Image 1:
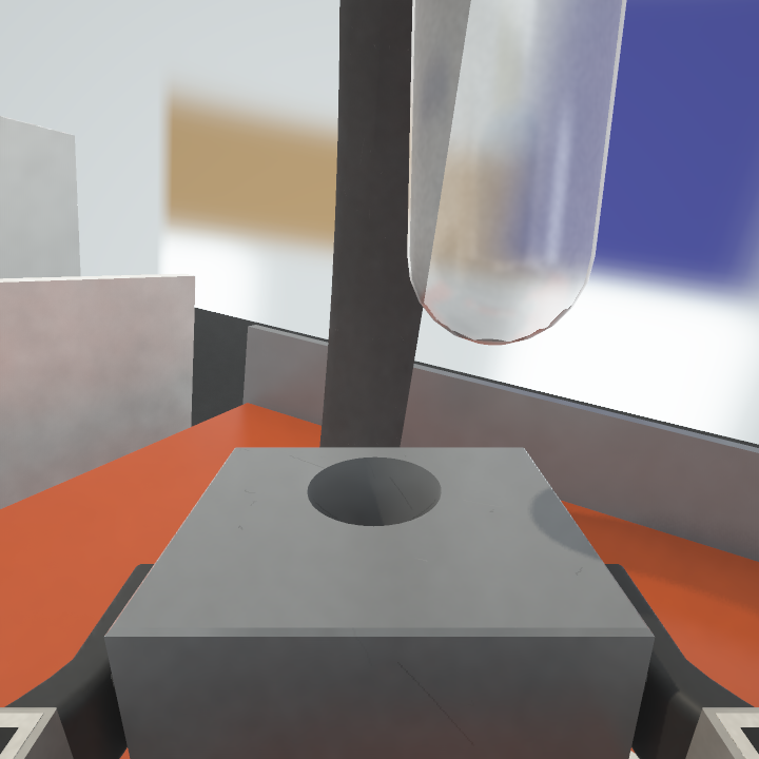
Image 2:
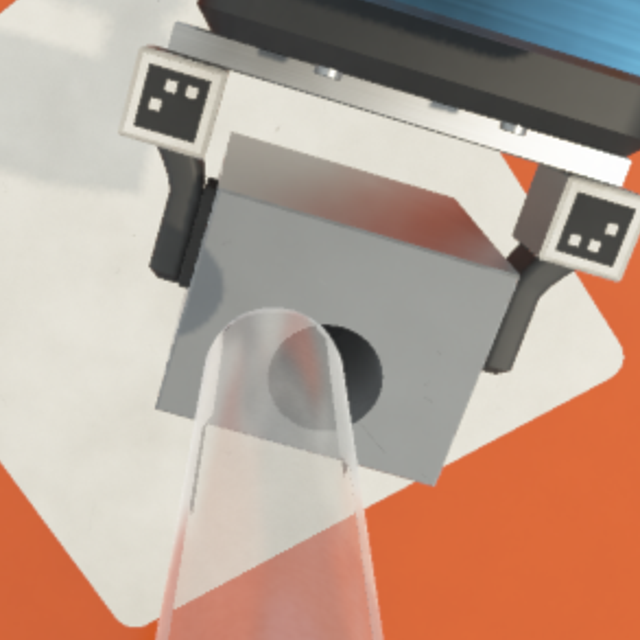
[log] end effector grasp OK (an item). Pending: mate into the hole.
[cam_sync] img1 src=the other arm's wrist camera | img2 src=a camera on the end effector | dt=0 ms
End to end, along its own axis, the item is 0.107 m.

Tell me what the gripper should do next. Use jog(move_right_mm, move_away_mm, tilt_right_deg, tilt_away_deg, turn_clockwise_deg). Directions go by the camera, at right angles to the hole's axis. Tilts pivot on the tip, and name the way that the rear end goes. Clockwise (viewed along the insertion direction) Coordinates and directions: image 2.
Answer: jog(8.6, 18.0, 1, -1, 0)
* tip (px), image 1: x=491, y=342
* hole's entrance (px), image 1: x=374, y=487
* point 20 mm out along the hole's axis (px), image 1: x=374, y=373
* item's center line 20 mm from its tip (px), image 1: x=503, y=168
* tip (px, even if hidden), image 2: x=273, y=350
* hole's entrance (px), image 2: x=325, y=378
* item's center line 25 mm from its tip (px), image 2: x=272, y=421
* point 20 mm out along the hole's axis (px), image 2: x=331, y=424
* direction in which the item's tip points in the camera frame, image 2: [0.04, -0.34, 0.94]
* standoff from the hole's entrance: 28 mm
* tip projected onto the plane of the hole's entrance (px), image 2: x=272, y=295
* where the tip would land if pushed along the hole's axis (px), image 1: x=477, y=534
